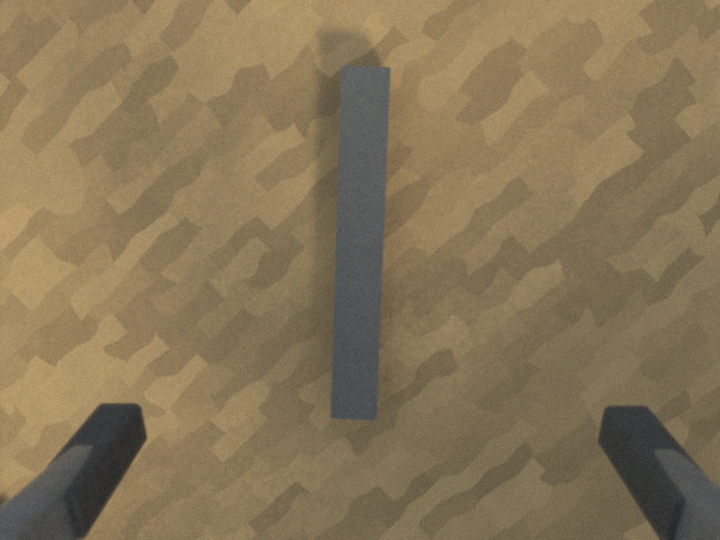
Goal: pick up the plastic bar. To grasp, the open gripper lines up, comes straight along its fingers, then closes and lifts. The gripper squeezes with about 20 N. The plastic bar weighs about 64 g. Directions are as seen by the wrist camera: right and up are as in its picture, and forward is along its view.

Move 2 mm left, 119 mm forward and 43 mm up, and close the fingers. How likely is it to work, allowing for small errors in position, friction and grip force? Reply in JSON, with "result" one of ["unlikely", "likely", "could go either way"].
{"result": "could go either way"}
